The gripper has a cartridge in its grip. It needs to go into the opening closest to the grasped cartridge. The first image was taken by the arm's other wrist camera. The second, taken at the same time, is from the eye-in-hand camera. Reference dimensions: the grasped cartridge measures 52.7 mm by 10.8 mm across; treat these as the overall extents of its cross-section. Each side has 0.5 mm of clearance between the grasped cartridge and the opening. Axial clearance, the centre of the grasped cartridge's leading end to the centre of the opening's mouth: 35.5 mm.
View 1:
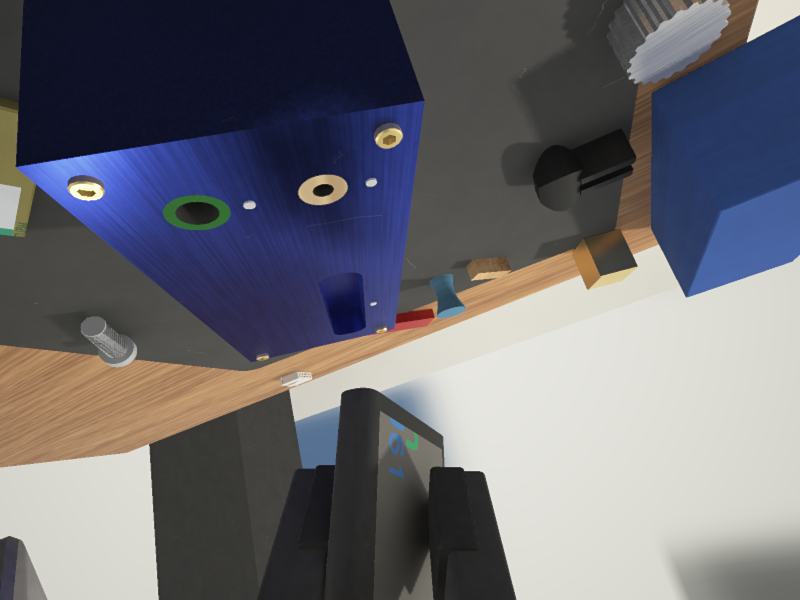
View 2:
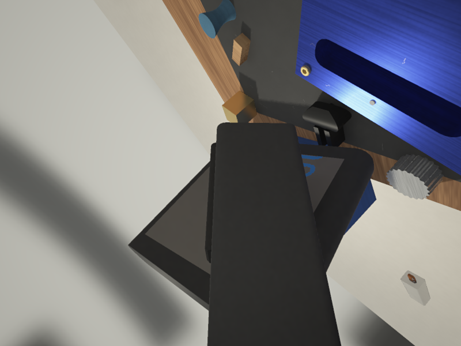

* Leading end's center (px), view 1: (398, 418)
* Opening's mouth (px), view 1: (346, 309)
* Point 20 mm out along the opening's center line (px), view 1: (360, 370)
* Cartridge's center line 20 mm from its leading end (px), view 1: (397, 488)
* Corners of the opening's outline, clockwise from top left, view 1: (316, 279), (362, 269), (366, 329), (335, 336)
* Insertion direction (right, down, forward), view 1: [-0.25, -0.91, 0.33]
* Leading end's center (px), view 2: (288, 155)
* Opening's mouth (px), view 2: (382, 84)
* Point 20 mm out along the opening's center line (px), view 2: (341, 124)
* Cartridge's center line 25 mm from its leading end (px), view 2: (247, 208)
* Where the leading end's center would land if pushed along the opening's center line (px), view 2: (355, 91)
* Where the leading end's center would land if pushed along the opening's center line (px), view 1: (371, 311)
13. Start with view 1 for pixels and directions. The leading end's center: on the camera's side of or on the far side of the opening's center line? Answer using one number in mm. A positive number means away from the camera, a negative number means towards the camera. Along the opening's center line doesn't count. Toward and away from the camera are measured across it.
7.6
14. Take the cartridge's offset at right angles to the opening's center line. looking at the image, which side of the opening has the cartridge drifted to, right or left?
right
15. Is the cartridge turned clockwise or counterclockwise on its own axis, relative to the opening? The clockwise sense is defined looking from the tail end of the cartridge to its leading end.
Counterclockwise
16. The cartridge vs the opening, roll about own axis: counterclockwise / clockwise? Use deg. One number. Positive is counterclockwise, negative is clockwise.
28
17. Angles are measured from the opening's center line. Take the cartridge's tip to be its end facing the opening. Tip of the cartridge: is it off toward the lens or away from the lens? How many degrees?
Away from the lens, 14°
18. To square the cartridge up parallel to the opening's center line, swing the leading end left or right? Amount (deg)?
15° left
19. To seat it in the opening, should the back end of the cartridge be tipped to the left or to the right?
right
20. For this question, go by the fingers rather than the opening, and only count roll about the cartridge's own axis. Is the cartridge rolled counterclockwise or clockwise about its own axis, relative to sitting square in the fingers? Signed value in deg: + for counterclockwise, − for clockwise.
28
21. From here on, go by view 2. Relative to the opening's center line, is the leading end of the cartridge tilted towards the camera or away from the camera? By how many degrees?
18° away
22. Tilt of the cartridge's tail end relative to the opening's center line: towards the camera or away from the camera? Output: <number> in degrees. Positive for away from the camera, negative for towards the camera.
-18
